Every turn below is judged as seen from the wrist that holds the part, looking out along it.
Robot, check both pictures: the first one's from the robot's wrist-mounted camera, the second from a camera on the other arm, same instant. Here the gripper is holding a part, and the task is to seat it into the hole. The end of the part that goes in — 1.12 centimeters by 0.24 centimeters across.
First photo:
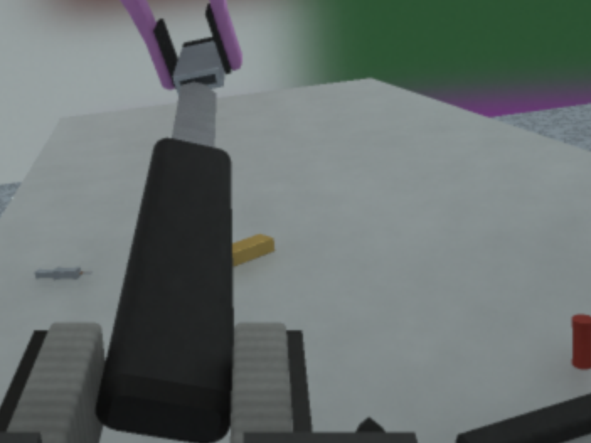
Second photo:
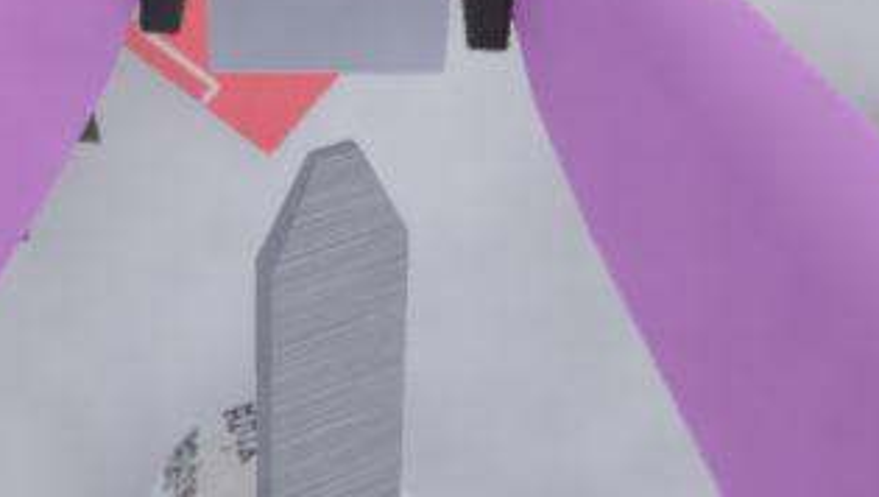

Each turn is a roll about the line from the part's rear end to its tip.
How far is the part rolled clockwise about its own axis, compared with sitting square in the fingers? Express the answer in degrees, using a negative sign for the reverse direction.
14
